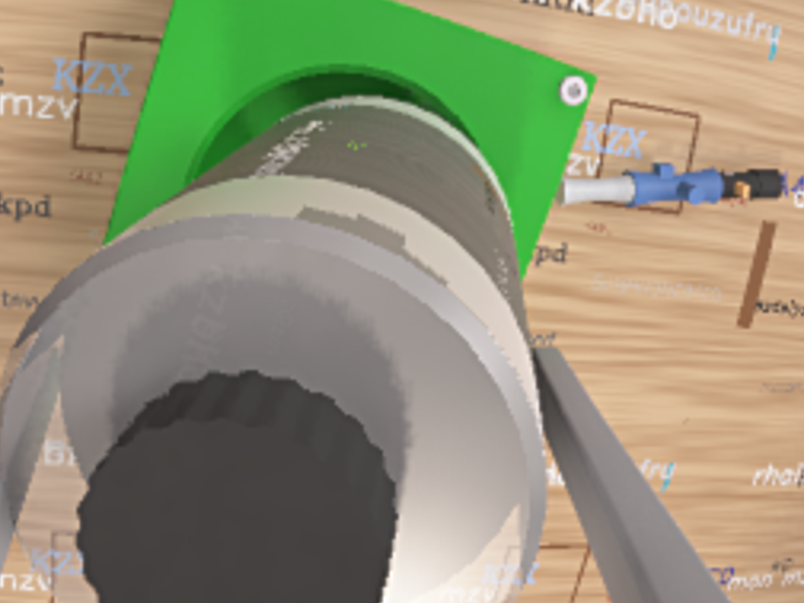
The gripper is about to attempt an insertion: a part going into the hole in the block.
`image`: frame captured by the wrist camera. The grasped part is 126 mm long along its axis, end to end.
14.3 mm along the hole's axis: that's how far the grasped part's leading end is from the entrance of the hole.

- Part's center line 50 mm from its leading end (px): (332, 317)
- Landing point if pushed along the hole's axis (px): (356, 228)
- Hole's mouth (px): (339, 224)
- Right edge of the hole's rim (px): (486, 224)
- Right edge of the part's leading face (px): (502, 251)
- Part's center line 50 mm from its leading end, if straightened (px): (398, 316)
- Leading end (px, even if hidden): (364, 243)
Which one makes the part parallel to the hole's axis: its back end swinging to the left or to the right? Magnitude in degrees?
Right, 13°
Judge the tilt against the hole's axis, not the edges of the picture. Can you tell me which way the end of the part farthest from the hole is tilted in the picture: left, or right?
Left
